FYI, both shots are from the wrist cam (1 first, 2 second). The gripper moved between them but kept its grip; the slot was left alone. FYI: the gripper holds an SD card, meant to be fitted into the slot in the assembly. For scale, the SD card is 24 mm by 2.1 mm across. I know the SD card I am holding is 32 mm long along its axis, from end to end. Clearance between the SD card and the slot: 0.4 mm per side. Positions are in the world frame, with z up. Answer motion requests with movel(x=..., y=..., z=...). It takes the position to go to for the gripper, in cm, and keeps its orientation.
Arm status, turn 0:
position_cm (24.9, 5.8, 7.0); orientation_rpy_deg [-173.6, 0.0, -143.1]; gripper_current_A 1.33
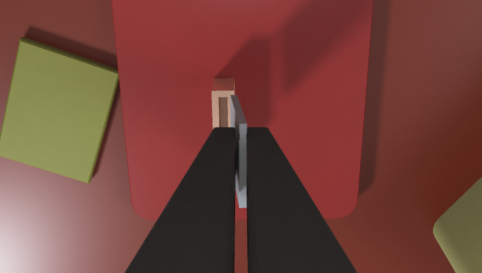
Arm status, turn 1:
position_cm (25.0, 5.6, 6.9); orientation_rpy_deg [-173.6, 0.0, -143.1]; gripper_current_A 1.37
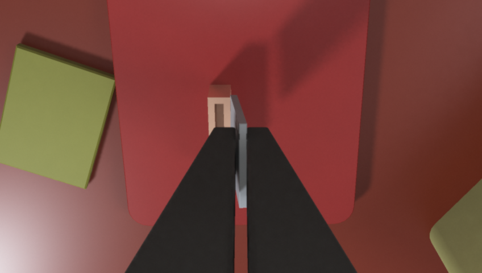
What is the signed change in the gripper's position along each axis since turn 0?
(0.1, -0.2, -0.1)
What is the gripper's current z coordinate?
6.9
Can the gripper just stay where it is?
movel(x=25.0, y=5.6, z=6.9)
